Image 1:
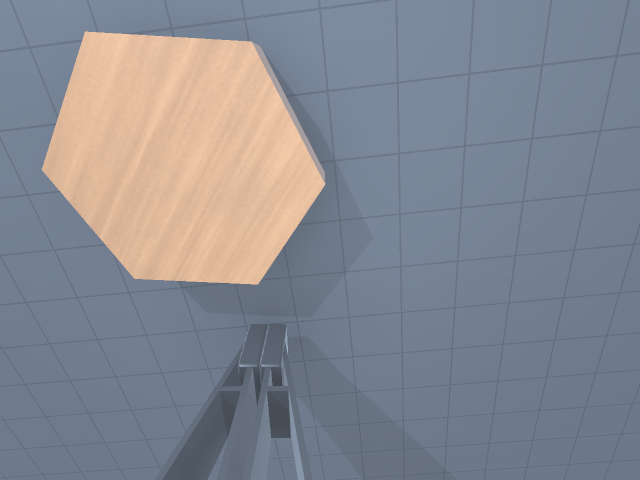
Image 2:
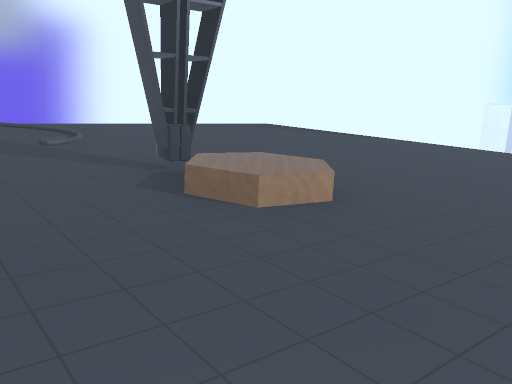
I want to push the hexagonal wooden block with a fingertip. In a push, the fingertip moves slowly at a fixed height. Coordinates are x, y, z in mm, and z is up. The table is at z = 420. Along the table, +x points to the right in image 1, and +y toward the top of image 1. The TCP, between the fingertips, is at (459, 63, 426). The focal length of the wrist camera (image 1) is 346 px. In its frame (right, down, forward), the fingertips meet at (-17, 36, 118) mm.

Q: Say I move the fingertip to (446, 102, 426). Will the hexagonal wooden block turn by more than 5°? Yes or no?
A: No

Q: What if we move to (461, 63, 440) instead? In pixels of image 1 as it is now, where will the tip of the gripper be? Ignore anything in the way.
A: (269, 380)
